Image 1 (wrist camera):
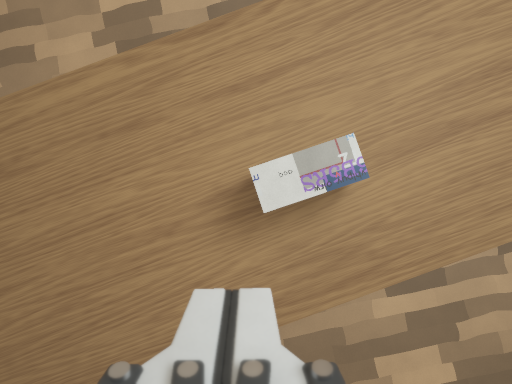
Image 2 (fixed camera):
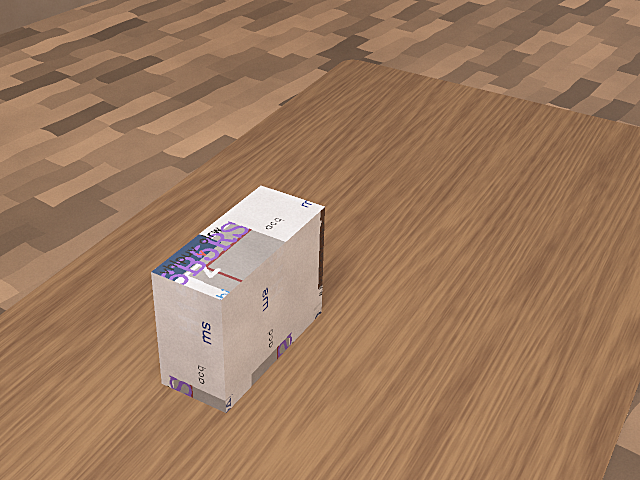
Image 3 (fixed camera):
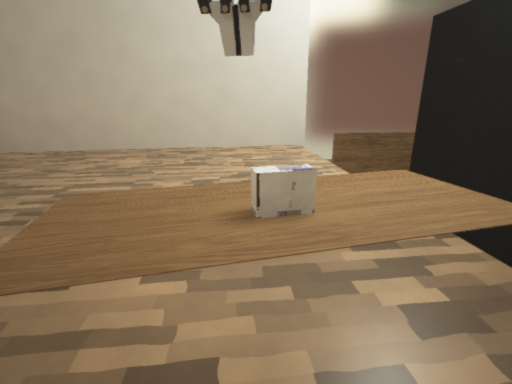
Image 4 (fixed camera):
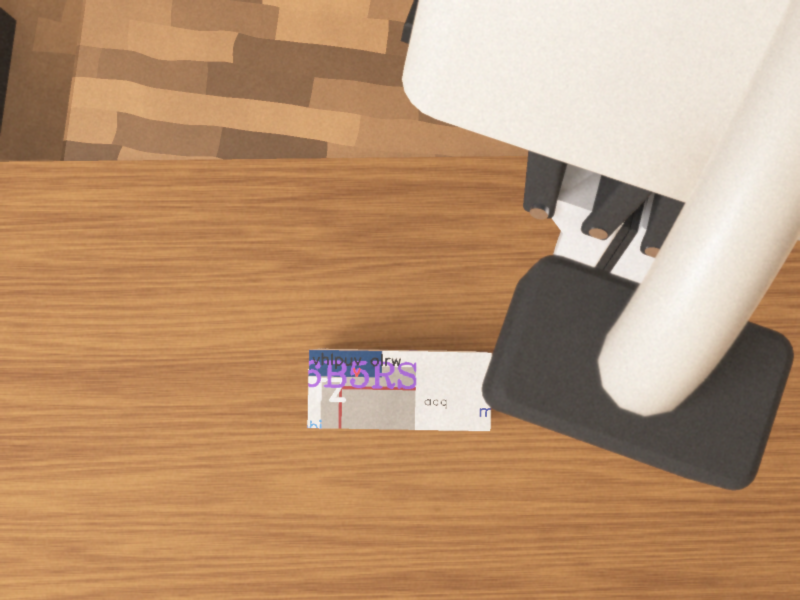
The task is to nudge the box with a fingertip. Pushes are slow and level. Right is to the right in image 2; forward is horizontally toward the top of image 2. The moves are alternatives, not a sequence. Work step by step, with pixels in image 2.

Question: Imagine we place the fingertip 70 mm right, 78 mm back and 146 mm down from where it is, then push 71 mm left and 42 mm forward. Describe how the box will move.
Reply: Center of mass: (244, 294)
Path: (414, 348) to (230, 277)
Looking along the push, its line passes 19 mm right of the center of mass.
Pushing on the right turns it counterclockwise.
Answer: It slides, and turns counterclockwise by about 70° (seen from above).

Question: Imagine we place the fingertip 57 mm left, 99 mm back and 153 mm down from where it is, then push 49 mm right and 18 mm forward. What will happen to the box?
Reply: Center of mass: (244, 294)
Path: (56, 394) to (203, 363)
Looking along the push, its line passes 12 mm right of the center of mass.
Pushing on the right turns it counterclockwise.
Answer: It slides, and turns counterclockwise by about 20° (seen from above).
